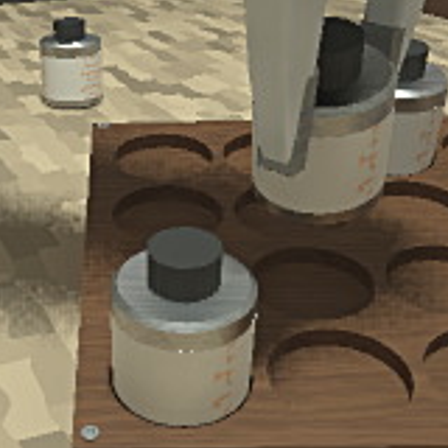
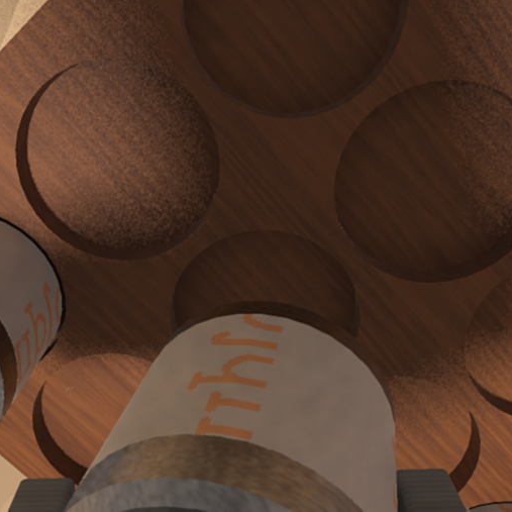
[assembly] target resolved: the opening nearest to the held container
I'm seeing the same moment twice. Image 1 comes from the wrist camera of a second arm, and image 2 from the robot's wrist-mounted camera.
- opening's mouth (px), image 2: (264, 319)
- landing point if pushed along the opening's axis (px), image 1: (304, 277)
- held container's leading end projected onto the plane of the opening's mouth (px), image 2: (266, 307)
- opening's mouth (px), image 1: (311, 281)
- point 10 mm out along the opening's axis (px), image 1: (314, 259)
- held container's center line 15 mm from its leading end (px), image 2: (254, 459)
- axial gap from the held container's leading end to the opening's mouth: 38 mm
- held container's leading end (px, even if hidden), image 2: (269, 402)
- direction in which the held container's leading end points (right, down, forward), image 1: [0.12, 0.68, 0.72]
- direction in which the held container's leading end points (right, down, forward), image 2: [0.23, -0.37, 0.90]
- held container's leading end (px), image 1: (317, 187)
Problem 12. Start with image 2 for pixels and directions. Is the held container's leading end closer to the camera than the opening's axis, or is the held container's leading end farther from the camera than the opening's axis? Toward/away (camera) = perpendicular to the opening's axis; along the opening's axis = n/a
closer
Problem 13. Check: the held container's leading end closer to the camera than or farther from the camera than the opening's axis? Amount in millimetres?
3 mm closer
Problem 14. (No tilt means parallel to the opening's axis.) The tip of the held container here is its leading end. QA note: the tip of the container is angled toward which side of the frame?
Right
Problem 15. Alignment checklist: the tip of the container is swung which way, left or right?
right
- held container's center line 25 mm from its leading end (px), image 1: (320, 126)
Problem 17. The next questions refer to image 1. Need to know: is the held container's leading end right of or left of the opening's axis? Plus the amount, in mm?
3 mm left
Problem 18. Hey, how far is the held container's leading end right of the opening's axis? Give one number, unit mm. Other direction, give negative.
-3
